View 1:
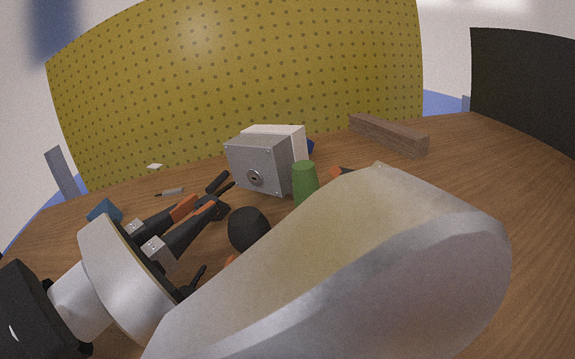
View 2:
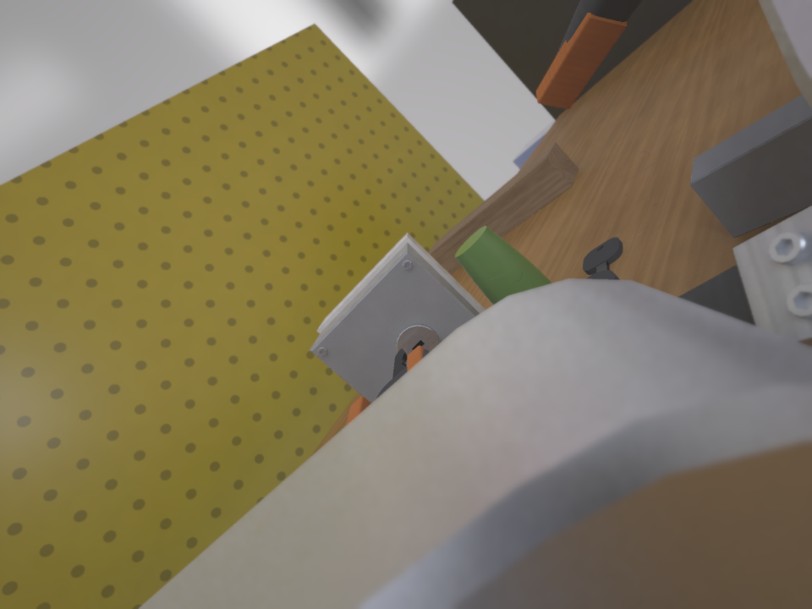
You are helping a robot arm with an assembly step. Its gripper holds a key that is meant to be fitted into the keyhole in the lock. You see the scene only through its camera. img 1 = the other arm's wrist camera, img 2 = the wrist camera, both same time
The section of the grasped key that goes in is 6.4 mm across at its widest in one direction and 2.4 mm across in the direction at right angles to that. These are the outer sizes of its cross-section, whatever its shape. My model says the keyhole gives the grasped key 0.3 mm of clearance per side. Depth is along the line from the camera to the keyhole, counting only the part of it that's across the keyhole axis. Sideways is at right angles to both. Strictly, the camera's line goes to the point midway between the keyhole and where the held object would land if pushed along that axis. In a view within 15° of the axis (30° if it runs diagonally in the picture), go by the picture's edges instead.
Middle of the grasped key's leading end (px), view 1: (234, 182)
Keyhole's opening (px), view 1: (254, 178)
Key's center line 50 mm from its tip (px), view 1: (198, 208)
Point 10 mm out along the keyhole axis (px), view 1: (248, 182)
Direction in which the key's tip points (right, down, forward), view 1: [0.54, -0.48, 0.69]
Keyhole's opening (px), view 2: (418, 346)
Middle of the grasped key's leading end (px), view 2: (402, 351)
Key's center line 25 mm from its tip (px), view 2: (400, 373)
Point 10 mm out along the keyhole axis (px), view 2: (418, 353)
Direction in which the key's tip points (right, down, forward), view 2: [0.02, -0.25, 0.97]
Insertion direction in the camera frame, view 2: [0.01, -0.25, 0.97]
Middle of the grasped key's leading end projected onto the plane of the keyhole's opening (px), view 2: (402, 332)
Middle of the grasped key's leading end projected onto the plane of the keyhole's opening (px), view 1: (251, 170)

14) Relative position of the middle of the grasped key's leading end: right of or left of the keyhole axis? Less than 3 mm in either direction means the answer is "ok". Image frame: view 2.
Left

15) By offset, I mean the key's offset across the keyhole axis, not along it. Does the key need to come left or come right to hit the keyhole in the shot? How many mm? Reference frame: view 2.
Right, 7.9 mm

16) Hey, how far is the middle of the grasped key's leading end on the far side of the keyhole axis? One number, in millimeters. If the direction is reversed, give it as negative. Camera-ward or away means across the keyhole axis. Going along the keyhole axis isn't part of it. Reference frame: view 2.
-7.8

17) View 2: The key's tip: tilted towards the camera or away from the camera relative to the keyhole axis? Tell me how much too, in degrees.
Away, 0.1°
